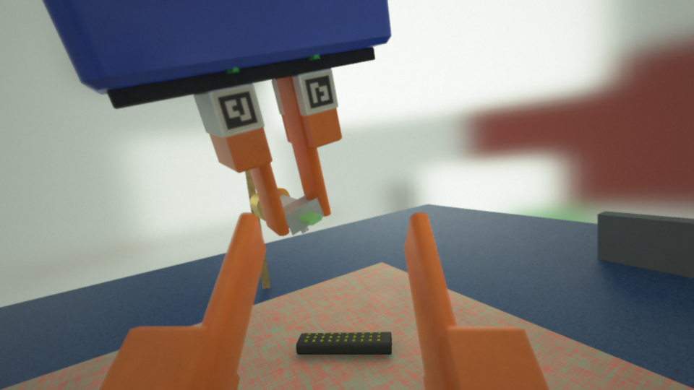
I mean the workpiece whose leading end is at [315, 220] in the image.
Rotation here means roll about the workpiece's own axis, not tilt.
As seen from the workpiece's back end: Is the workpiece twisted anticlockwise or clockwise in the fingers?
clockwise
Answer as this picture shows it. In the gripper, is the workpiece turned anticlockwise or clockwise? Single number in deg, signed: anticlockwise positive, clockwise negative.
7
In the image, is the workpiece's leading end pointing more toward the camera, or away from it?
toward
